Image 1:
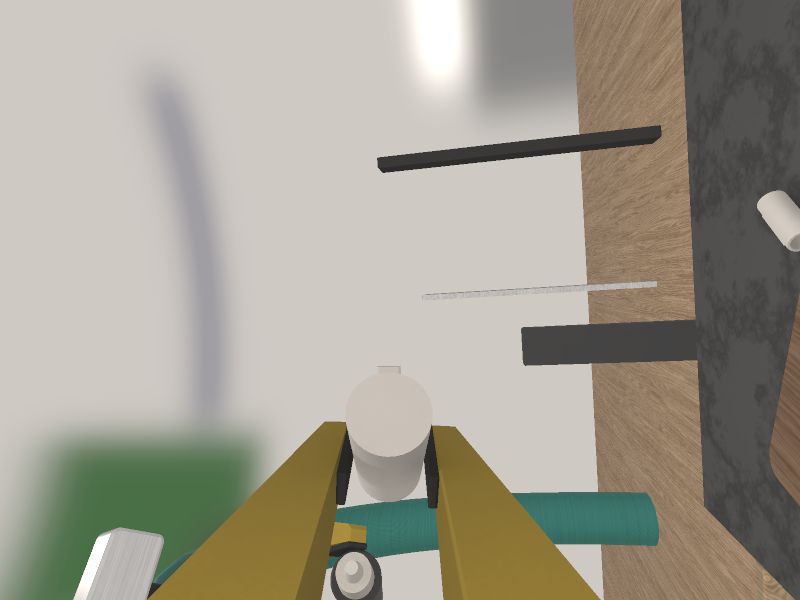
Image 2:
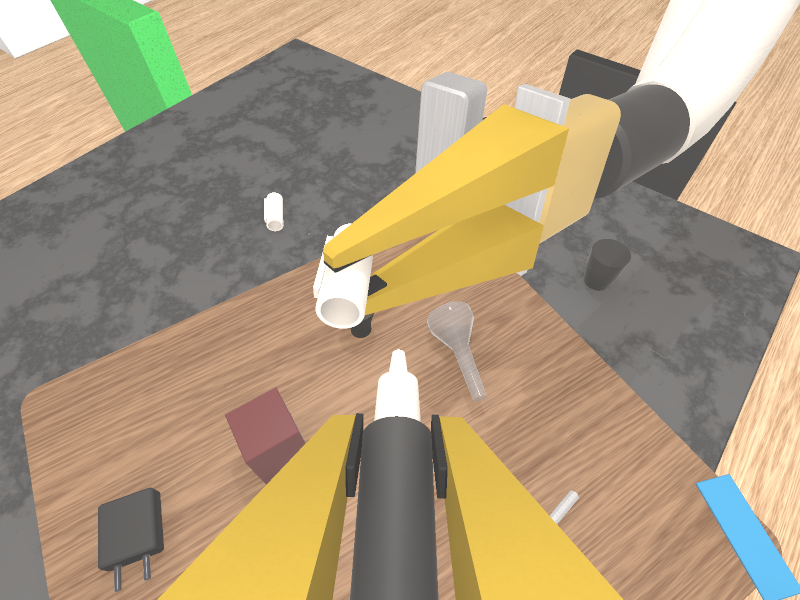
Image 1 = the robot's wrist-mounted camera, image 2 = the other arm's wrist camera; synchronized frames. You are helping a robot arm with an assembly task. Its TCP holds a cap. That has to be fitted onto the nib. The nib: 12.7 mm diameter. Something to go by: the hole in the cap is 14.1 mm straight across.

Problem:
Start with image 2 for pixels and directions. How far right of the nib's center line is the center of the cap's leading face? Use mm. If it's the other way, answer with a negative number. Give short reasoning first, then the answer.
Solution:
Leading end at (339, 312), nib at (398, 353)
Gap along the axis ≈ 27.8 mm
Pushed straight on, it lands at (330, 373)
Its miss has a component of 65.9 px left
Scale that way ≈ 3.24 px/mm
Offset = 65.9 / 3.24 = 20.3 mm
Final answer: -20.3
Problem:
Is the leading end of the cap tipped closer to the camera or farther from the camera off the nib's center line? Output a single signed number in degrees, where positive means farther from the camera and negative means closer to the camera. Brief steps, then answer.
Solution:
Leading end at (339, 312)
20 mm back along its center line: (347, 276)
If it were straight, that would be at (345, 276)
The difference has a component of 0.4 px closer to the camera
At about 1.95 px/mm, that's 0.4 / 1.95 = 0.2 mm
Its tail end leans asin(0.2 / 20) = 1° that way, so its leading end points farther from the camera
Final answer: 1
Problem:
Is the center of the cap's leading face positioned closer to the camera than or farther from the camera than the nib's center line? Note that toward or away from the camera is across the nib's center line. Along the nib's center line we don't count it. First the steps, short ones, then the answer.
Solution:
Leading end at (339, 312), nib at (398, 353)
Gap along the axis ≈ 27.8 mm
Pushed straight on, it lands at (330, 373)
Its miss has a component of 25.0 px farther from the camera
Scale that way ≈ 2.06 px/mm
Offset = 25.0 / 2.06 = 12.1 mm
Final answer: farther
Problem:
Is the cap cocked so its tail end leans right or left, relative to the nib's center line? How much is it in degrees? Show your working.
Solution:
Leading end at (339, 312)
20 mm back along its center line: (347, 276)
If it were straight, that would be at (345, 276)
The difference has a component of 1.9 px right
At about 2.57 px/mm, that's 1.9 / 2.57 = 0.7 mm
Its tail end leans asin(0.7 / 20) = 2° that way, so its leading end points left
Final answer: 2° right
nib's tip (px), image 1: (351, 567)
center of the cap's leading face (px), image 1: (389, 468)
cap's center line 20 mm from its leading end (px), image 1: (389, 446)
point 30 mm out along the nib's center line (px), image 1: (344, 551)
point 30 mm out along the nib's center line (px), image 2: (399, 287)
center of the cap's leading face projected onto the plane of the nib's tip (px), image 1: (388, 494)
